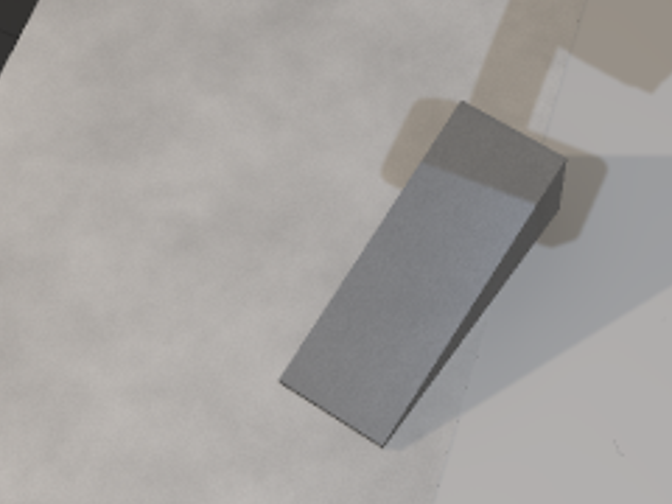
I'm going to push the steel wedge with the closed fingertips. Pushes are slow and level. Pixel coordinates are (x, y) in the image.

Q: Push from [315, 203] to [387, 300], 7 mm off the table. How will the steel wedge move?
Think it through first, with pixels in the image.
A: In the image, it goes mostly down.
The center of mass is at [448, 245]. Projected to the push's height, it's at [448, 252].
The push's line passes left of the center of mass.
Pushing down, left of the center of mass, turns it counterclockwise.
Answer: It slides, and turns counterclockwise by about 25° (seen from above).
